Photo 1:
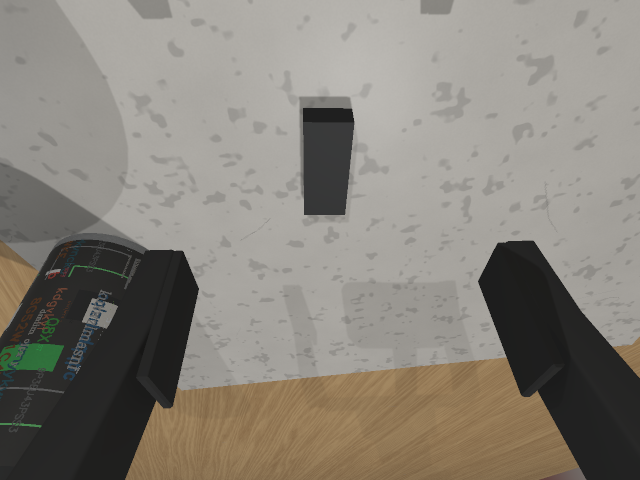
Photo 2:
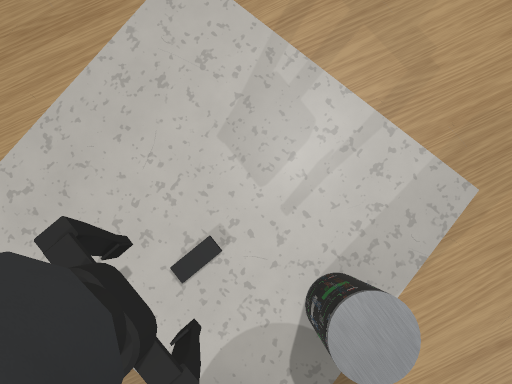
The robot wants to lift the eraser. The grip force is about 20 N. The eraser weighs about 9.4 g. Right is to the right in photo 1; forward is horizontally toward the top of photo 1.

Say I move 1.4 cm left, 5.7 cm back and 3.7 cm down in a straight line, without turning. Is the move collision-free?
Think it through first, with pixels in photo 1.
Path of the gripper's tip: (340, 266) to (298, 281)
Height above the table: 8.5 cm to 4.8 cm
Nothing is in the way.
Answer: Yes
